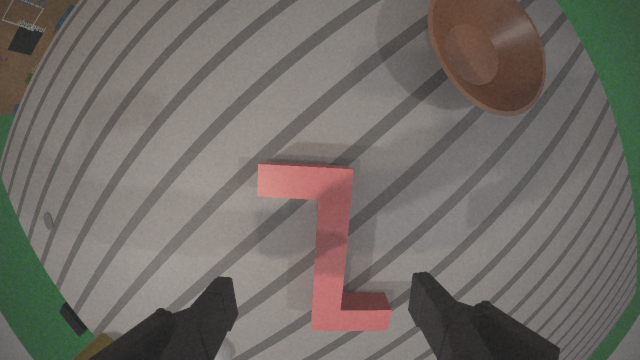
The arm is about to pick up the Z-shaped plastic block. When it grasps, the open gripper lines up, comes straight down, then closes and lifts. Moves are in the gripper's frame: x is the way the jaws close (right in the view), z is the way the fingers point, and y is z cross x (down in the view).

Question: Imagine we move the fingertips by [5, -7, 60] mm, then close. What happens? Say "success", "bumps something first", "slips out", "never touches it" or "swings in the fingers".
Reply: success

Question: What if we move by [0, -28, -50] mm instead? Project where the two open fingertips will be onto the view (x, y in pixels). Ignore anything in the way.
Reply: [184, 302] and [460, 295]

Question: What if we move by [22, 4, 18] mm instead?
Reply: [279, 289] and [432, 280]
